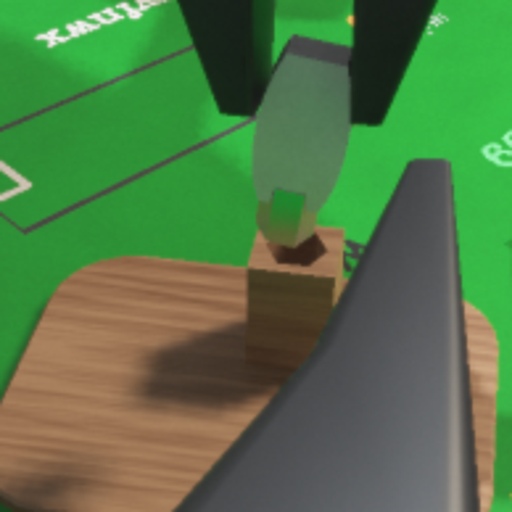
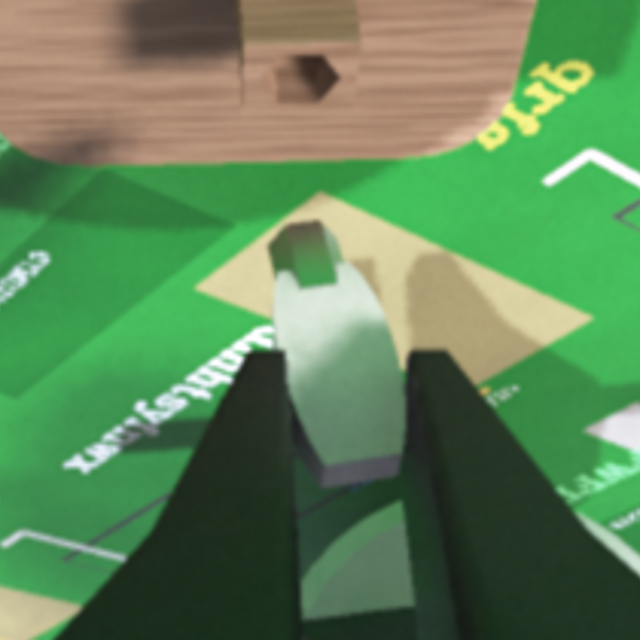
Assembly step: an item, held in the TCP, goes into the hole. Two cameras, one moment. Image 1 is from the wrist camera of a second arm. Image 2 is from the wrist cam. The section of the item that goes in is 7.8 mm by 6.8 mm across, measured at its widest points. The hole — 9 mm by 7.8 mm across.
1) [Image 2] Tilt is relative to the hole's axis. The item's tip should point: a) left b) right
b
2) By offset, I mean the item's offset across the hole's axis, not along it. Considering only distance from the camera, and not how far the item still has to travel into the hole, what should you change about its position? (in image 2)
Move it closer to the camera
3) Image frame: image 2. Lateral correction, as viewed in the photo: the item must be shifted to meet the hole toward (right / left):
Right
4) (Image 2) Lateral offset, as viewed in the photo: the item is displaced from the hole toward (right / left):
Left
